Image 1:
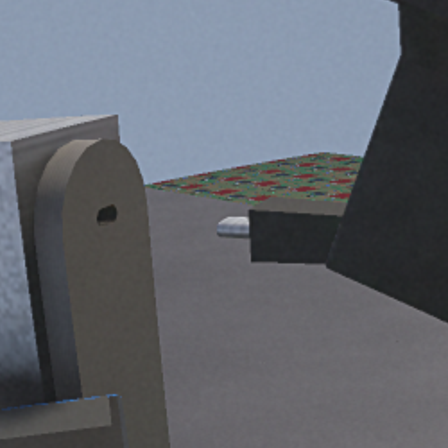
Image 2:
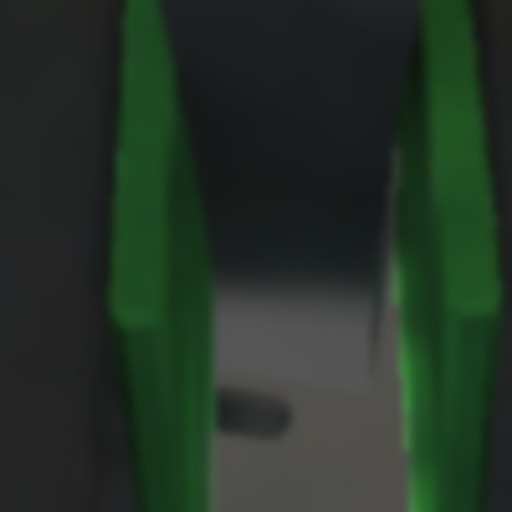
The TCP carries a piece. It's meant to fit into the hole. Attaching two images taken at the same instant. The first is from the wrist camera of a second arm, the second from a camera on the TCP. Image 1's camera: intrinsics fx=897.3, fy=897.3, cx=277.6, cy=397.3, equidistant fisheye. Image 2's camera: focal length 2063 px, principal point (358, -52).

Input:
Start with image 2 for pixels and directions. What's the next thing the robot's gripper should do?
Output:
Move the piece 3 mm to the left. Then slide it straight in.

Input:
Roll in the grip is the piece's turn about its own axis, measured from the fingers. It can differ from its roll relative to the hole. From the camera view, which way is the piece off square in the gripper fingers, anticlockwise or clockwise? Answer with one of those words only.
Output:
clockwise
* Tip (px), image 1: (224, 226)
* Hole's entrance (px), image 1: (107, 215)
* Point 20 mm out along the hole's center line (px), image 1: (241, 219)
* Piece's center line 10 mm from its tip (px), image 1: (299, 230)
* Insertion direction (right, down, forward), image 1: [-0.93, -0.10, 0.34]
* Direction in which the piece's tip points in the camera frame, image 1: [-0.93, -0.12, 0.34]
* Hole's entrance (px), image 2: (244, 413)
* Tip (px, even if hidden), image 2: (301, 337)
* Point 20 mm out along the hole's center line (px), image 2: (229, 326)
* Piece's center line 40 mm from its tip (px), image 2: (302, 11)
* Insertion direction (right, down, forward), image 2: [-0.02, 0.41, 0.91]
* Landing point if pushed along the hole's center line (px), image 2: (304, 418)
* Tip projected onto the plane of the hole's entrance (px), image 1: (94, 223)

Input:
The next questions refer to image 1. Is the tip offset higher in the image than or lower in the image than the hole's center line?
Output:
Lower

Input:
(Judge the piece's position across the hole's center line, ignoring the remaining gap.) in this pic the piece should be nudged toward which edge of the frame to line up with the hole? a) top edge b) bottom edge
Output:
a
